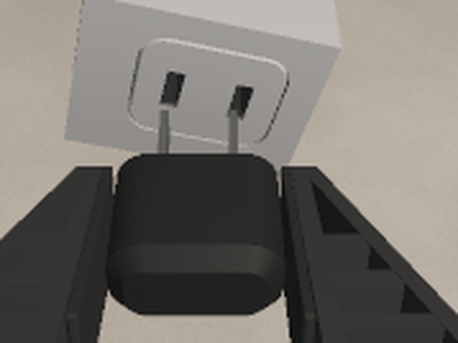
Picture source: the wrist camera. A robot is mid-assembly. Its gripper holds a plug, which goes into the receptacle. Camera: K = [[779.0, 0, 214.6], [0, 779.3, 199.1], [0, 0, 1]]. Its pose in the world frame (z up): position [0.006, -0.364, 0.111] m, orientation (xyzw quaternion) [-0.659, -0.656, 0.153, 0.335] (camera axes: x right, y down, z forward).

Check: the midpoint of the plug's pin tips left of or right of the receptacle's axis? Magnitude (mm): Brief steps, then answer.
Leading end at (199, 121), receptacle at (206, 96)
Gap along the axis ≈ 0.4 mm
Pushed straight in, it lands at (199, 120)
Its miss has a component of 6.4 px left
Scale that way ≈ 5.38 px/mm
Offset = 6.4 / 5.38 = 1.2 mm
Final answer: 1.2 mm left
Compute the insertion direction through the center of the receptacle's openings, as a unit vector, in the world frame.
[-0.99, 0.11, 0.00]
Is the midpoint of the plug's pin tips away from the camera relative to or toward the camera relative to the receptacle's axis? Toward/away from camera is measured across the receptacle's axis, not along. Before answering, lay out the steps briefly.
Leading end at (199, 121), receptacle at (206, 96)
Gap along the axis ≈ 0.4 mm
Pushed straight in, it lands at (199, 120)
Its miss has a component of 24.5 px away from the camera
Scale that way ≈ 4.04 px/mm
Offset = 24.5 / 4.04 = 6.1 mm
Final answer: Away
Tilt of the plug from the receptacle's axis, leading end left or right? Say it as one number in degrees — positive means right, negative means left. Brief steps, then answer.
Leading end at (199, 121)
30 mm back along its center line: (196, 241)
If it were straight, that would be at (194, 247)
The difference has a component of 1.8 px right
At about 6.17 px/mm, that's 1.8 / 6.17 = 0.3 mm
Its back end leans asin(0.3 / 30) = 1° that way, so its leading end points left
Final answer: -1
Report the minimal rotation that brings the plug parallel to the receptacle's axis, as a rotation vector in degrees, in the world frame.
[0, 3, 0]
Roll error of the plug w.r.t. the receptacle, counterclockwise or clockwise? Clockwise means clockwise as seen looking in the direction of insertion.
Counterclockwise
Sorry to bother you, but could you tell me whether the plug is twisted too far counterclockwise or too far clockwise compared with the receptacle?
Counterclockwise
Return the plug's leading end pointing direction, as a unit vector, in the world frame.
[-0.99, 0.11, -0.05]
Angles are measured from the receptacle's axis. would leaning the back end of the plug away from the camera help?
yes
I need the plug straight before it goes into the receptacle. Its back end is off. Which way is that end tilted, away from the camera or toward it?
Toward the camera.
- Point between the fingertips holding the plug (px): (197, 203)
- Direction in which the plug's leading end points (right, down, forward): [0.00, -0.71, 0.70]
